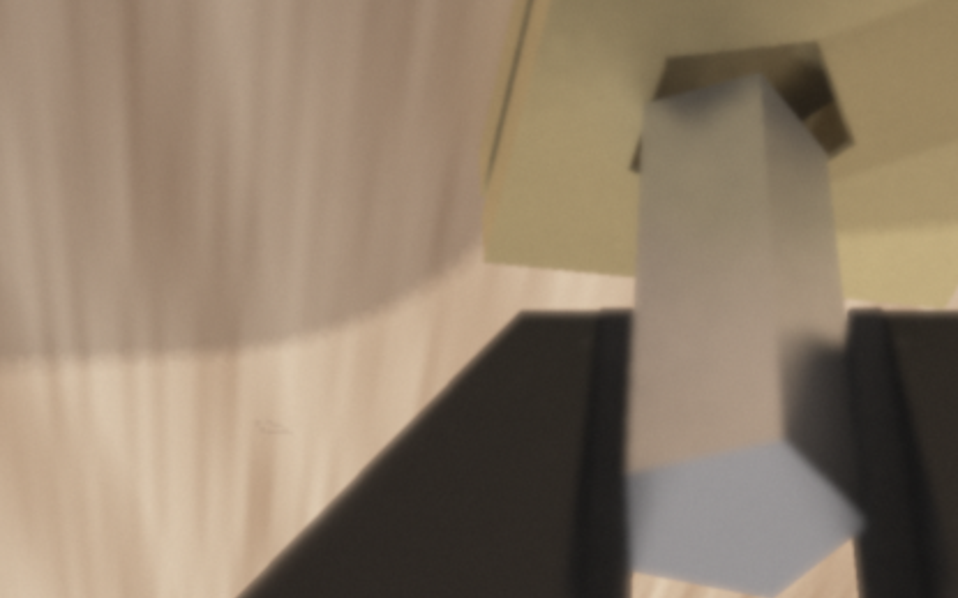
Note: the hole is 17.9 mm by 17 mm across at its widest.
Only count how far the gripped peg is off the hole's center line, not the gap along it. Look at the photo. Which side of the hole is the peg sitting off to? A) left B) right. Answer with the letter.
A
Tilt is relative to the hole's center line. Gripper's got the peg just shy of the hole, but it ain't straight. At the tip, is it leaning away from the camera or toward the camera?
Away
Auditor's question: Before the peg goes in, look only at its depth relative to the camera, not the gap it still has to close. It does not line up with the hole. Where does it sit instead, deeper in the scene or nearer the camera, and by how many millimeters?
Deeper in the scene, 1 mm
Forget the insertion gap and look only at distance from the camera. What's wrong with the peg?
Too far from the camera.
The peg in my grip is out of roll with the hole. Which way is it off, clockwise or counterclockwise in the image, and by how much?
Counterclockwise, by 16°.
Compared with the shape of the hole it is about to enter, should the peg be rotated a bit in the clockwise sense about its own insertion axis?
Yes
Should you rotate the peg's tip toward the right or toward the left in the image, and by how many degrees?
Toward the left, 6°
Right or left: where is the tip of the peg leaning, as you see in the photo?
right
